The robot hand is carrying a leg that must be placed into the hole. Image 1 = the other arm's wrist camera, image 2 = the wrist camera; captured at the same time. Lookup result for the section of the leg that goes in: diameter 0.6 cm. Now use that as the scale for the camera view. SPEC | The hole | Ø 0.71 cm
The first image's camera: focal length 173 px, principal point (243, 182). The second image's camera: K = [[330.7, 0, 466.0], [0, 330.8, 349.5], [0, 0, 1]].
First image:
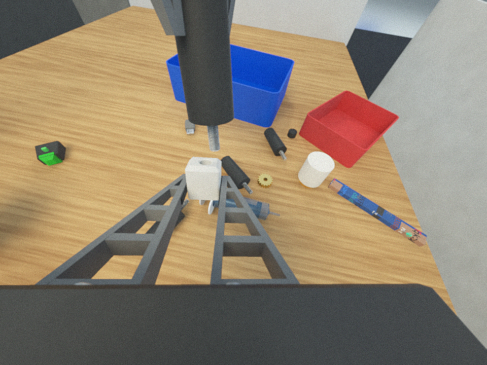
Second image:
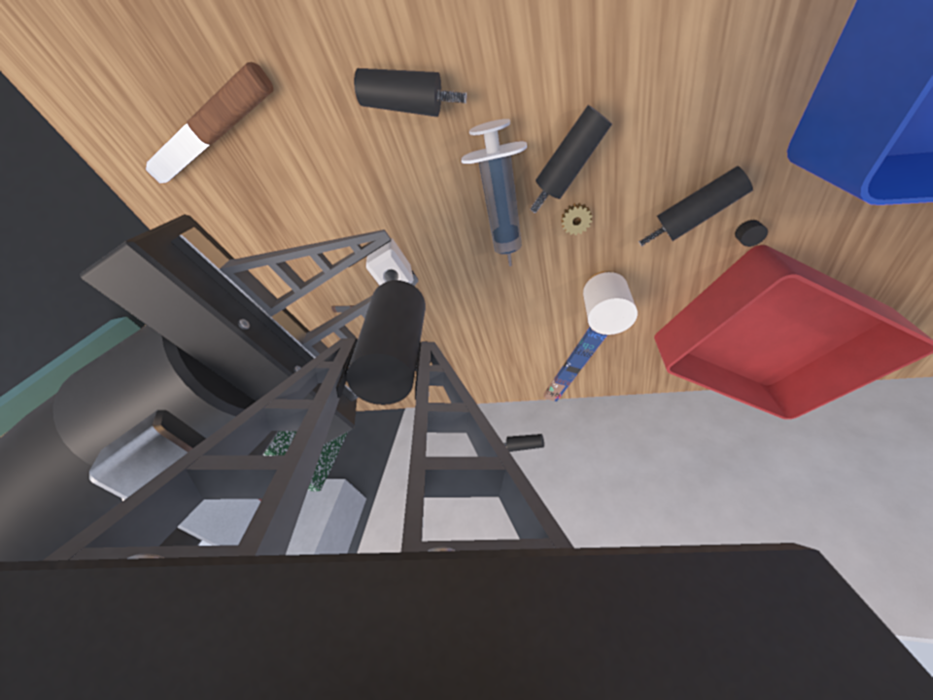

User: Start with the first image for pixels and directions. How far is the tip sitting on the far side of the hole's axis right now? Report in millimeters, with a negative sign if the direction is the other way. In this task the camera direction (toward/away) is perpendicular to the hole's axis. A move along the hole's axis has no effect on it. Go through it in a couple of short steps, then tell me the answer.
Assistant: The first image: tip at (214, 149), hole at (205, 161)
The second image: tip at (402, 288), hole at (391, 276)
Let g be the gap along the axis, d the offset away from the first image's camera, and s the offset to the right in the first image
s ≈ 5.4 mm
In the first image it looks 7.1 mm out along the axis: 0.89 g + 0.45 d - 0.01 s = 7.1
In the second image it looks 4.7 mm across the axis (right is positive): 0.78 d + 0.62 s = 4.7
Solving: g = 7.2 mm, d = 1.7 mm
Answer: +1.7

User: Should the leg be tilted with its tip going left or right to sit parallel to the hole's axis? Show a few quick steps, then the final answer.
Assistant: Tip at (214, 149)
50 mm back along its center line: (202, 33)
If it were straight, that would be at (214, 35)
The difference has a component of 11.9 px left
At about 2.58 px/mm, that's 11.9 / 2.58 = 4.6 mm
Its back end leans asin(4.6 / 50) = 5° that way, so its tip points right
Answer: Left

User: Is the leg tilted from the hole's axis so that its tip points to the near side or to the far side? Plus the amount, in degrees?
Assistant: 7° to the far side

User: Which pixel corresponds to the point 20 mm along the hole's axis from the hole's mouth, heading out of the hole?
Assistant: (204, 126)

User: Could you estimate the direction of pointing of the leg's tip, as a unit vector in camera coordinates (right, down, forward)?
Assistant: [-0.01, 0.76, 0.65]

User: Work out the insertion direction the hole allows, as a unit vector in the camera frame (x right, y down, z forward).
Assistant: [-0.08, 0.84, 0.54]

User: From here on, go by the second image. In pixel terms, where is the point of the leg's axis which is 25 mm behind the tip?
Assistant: (396, 312)

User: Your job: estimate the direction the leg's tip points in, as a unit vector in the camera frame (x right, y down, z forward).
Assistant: [-0.06, -0.55, 0.83]

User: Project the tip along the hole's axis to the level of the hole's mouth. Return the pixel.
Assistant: (401, 282)

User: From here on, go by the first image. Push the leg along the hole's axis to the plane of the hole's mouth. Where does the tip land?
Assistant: (215, 160)

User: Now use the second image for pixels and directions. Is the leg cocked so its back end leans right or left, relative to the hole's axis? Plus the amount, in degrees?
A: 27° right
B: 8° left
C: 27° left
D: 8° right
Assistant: B

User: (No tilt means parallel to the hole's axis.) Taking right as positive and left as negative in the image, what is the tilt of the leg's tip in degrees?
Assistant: 8°
